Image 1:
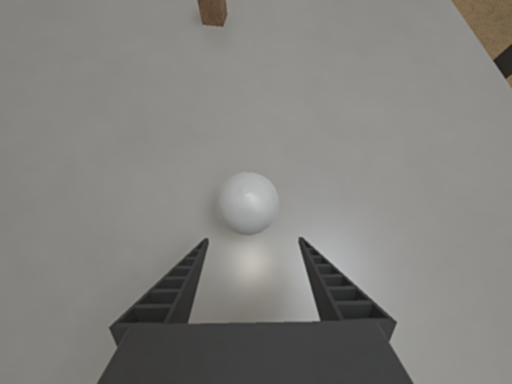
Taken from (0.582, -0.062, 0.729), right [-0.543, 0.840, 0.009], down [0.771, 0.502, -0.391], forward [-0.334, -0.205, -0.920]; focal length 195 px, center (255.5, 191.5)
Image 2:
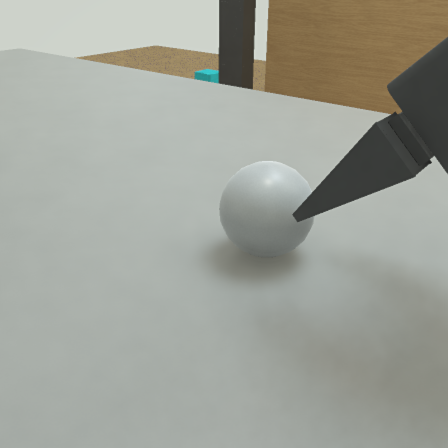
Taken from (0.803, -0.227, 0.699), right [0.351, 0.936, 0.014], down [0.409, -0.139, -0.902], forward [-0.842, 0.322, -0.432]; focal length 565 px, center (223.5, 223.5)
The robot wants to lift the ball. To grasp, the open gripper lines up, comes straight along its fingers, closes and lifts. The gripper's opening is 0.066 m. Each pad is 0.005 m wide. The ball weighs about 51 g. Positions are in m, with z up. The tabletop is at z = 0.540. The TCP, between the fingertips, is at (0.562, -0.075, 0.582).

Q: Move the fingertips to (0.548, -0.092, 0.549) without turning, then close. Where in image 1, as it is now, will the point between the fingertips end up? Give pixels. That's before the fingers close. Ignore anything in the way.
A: (247, 223)

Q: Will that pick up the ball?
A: No

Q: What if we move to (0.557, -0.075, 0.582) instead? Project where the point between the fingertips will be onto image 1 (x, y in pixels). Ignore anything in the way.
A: (257, 234)
